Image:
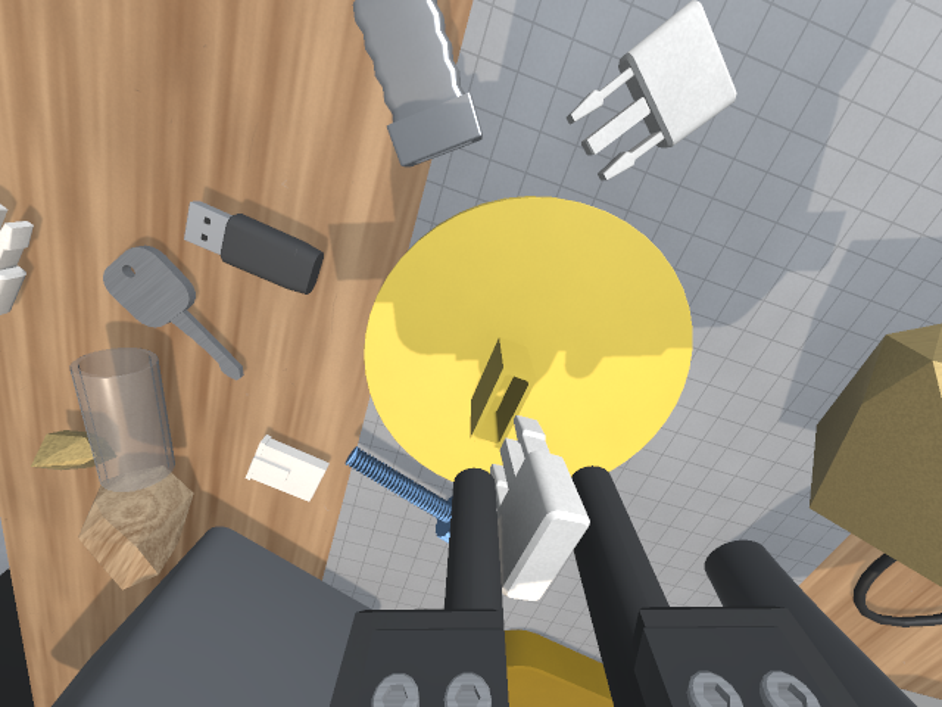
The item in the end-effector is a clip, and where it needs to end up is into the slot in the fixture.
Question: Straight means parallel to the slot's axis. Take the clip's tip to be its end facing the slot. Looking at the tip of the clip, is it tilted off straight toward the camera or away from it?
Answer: Toward

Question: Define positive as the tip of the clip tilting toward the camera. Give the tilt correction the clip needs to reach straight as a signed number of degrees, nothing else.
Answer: -2.7

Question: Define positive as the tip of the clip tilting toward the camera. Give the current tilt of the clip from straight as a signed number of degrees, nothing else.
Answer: 2.7

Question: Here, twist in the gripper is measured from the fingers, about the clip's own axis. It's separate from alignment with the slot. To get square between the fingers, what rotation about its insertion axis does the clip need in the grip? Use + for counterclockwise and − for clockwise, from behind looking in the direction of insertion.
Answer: 22.1°

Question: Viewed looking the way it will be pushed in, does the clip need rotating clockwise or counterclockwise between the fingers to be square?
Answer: counterclockwise

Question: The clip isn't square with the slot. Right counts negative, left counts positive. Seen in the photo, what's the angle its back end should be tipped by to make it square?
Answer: 5.1°

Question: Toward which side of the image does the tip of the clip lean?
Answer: Left

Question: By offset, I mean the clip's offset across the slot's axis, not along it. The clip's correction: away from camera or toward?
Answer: Toward the camera.

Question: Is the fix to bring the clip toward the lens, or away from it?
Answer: Toward the lens, 9 mm.

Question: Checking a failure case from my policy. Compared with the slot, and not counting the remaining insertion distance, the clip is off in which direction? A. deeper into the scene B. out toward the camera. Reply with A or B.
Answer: A

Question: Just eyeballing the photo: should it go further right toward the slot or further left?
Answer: It should go further left.

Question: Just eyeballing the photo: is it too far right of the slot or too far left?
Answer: It's too far right.

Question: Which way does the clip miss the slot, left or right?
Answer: right
